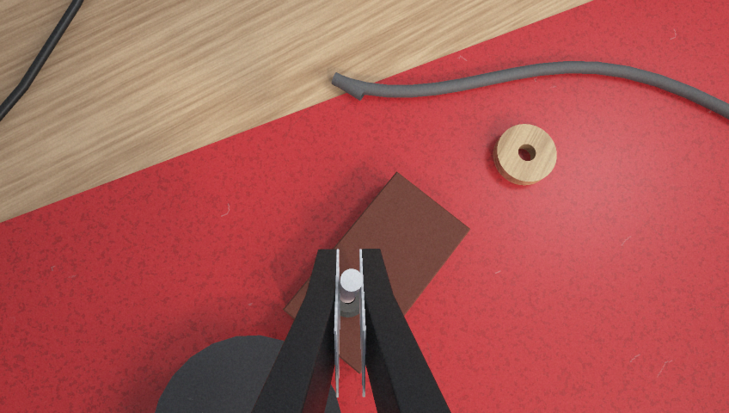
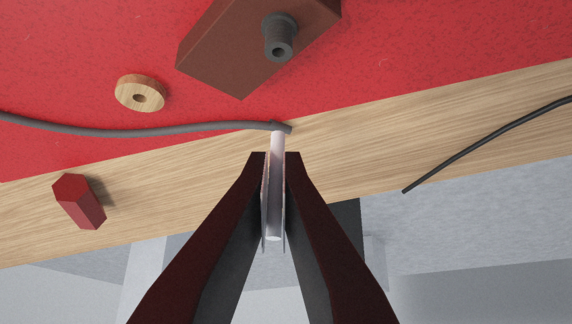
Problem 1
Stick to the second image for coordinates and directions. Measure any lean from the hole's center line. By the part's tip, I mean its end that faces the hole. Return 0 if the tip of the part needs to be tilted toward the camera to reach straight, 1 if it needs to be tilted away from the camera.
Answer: 1
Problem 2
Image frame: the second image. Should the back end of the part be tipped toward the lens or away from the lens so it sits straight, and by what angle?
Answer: Toward the lens, 2°
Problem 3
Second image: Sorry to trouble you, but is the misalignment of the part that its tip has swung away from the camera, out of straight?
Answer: No
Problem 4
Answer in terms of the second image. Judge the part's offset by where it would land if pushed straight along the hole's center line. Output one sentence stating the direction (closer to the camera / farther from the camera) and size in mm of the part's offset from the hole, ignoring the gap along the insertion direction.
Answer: The part is 1 mm closer to the camera.
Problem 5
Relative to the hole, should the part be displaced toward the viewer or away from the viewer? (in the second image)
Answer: Away from the viewer
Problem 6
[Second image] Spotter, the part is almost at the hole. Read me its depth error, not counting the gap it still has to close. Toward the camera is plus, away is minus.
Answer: +1 mm
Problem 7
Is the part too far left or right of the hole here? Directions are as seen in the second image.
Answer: right
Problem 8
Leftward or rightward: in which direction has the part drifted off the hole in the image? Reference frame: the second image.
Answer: Rightward
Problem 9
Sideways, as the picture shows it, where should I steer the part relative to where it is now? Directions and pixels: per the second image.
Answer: Further left
